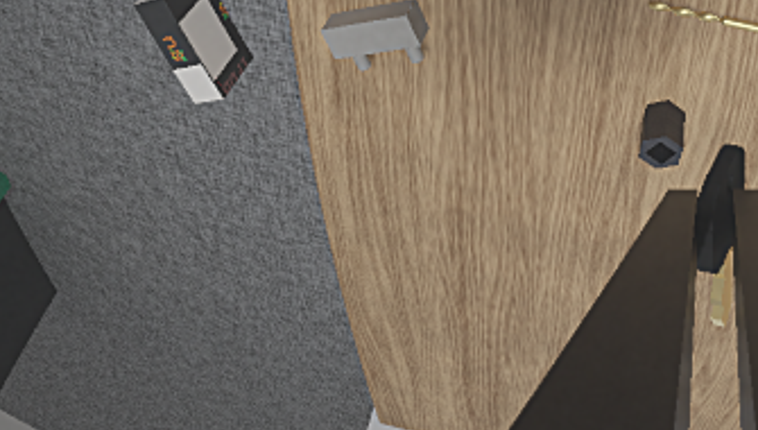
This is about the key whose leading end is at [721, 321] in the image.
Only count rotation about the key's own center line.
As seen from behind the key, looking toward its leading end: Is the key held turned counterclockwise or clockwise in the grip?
Clockwise
